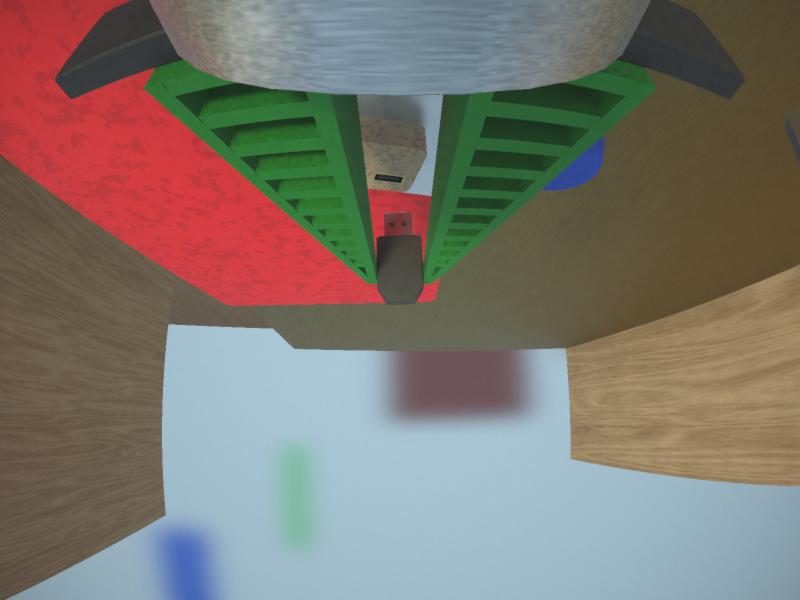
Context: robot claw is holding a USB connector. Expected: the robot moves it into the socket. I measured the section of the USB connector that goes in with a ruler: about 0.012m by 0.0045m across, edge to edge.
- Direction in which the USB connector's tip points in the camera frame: [-0.04, -0.96, 0.27]
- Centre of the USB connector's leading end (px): [397, 214]
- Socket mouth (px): [388, 178]
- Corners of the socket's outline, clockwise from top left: [375, 173], [403, 177], [400, 183], [373, 179]
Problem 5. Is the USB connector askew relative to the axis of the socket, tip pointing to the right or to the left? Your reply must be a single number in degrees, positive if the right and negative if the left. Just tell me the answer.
-1.4
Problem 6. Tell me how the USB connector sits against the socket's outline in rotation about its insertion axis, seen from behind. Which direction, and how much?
Counterclockwise, 14.1 degrees
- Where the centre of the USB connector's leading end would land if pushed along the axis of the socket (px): [397, 182]
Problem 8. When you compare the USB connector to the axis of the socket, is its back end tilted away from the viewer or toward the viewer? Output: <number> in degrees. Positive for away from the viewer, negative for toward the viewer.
0.2
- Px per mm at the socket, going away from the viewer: 1.3
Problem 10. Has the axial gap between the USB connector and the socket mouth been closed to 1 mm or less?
No
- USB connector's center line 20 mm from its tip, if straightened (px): [398, 257]
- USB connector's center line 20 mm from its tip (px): [399, 257]
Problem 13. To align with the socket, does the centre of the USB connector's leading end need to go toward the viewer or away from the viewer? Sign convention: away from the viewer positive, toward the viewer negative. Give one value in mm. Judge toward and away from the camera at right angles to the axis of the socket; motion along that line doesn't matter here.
-3.0
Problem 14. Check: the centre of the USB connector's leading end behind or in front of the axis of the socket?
Behind
